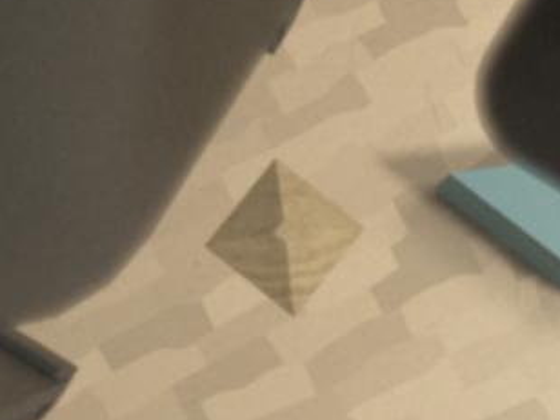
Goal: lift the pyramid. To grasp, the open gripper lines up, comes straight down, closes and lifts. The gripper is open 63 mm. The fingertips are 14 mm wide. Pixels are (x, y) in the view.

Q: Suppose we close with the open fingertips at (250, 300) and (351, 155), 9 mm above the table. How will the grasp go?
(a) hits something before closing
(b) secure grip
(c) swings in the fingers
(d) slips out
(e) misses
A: d
